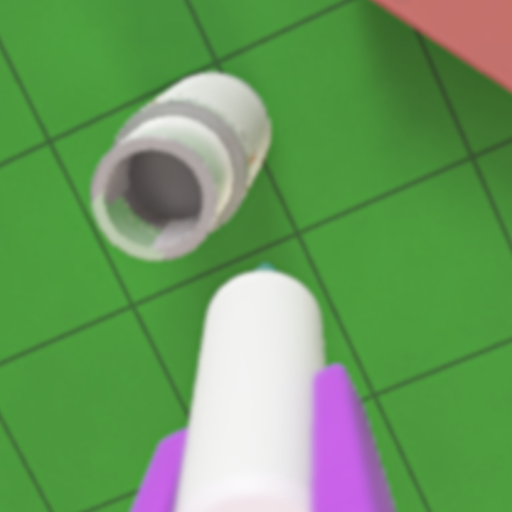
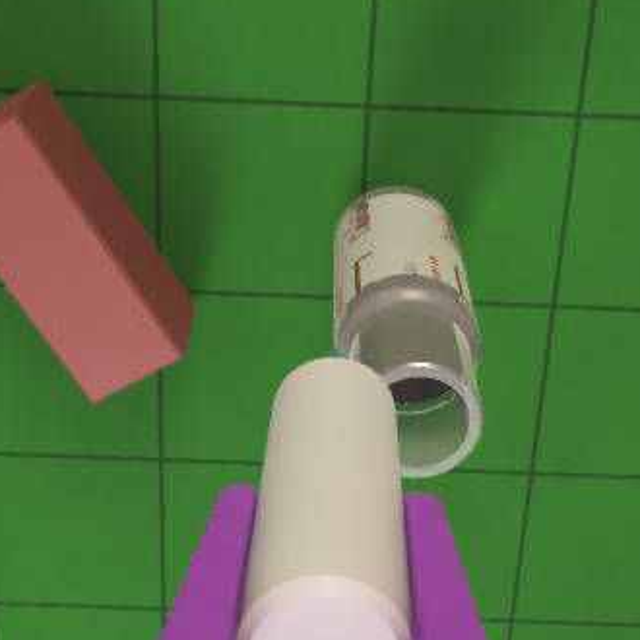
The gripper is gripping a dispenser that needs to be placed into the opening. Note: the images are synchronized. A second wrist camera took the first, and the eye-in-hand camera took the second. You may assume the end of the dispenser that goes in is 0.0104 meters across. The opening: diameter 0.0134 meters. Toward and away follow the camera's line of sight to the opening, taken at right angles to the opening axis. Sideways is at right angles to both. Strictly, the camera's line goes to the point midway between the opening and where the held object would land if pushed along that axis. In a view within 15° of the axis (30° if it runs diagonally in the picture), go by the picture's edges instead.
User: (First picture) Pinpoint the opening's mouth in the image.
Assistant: (153, 199)
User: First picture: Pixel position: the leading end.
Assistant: (266, 271)
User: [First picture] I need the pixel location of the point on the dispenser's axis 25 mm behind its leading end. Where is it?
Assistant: (262, 354)
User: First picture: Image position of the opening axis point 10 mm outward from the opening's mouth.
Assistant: (138, 215)
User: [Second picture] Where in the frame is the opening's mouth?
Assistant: (417, 422)
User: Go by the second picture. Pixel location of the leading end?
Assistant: (336, 356)
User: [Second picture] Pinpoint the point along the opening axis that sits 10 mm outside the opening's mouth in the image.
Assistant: (422, 464)
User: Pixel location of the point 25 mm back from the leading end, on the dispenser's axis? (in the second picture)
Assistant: (332, 445)
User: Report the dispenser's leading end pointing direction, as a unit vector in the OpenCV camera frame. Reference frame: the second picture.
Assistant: [0.02, -0.32, 0.95]
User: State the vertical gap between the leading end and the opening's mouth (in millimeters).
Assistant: 8.1 mm
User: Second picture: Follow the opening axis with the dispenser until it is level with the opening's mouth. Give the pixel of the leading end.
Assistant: (335, 326)
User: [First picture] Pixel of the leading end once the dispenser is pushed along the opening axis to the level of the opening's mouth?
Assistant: (271, 255)
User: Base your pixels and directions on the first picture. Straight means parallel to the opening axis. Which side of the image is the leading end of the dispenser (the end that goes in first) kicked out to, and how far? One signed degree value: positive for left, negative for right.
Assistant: 6°
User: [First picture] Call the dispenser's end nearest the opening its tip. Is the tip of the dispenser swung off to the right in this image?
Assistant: No.
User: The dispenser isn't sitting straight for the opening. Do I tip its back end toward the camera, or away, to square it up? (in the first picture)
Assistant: Toward
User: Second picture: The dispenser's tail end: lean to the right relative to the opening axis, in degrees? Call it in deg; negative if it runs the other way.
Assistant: -1
